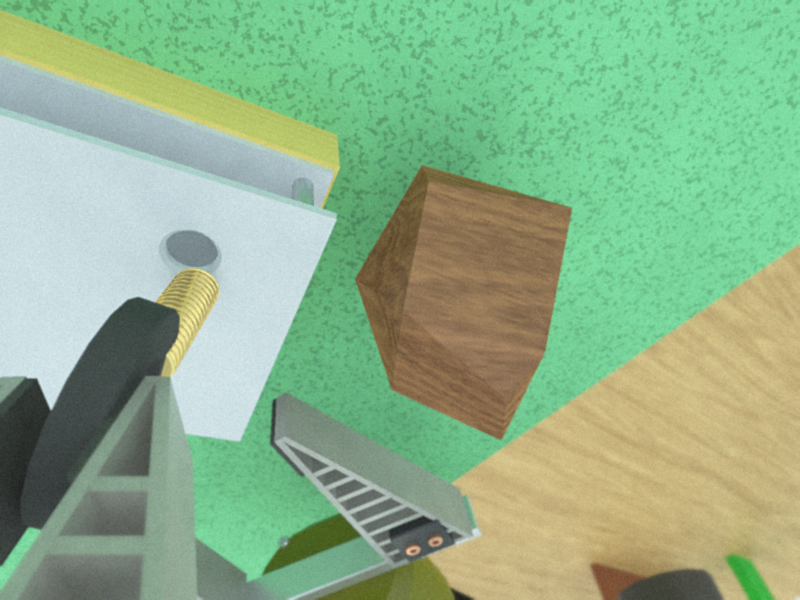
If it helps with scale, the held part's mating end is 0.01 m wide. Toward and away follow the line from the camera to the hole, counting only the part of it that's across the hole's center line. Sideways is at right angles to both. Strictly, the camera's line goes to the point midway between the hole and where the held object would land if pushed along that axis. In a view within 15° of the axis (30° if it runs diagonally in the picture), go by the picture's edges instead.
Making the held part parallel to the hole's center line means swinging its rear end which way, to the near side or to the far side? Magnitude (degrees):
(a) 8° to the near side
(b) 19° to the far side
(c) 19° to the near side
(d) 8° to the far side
d

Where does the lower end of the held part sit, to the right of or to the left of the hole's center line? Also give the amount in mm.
2.9 mm right

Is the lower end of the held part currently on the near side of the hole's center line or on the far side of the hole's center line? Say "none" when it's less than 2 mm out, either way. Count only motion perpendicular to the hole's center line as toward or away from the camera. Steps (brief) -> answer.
Tip at (197, 287), hole at (190, 254)
Gap along the axis ≈ 1.2 mm
Pushed straight in, it lands at (198, 283)
Its miss has a component of 26.9 px to the far side
Scale that way ≈ 3.69 px/mm
Offset = 26.9 / 3.69 = 7.3 mm
Final answer: far side
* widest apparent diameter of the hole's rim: 54 px
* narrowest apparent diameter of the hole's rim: 40 px
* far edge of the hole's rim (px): (185, 272)
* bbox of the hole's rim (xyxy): [163, 233, 217, 274]
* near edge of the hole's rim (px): (196, 234)
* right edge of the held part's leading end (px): (219, 295)
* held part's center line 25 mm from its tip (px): (149, 357)
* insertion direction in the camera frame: [-0.12, -0.65, 0.75]
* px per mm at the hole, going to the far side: 3.8
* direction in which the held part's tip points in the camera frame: [0.00, -0.49, 0.87]
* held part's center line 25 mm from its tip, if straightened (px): (173, 378)
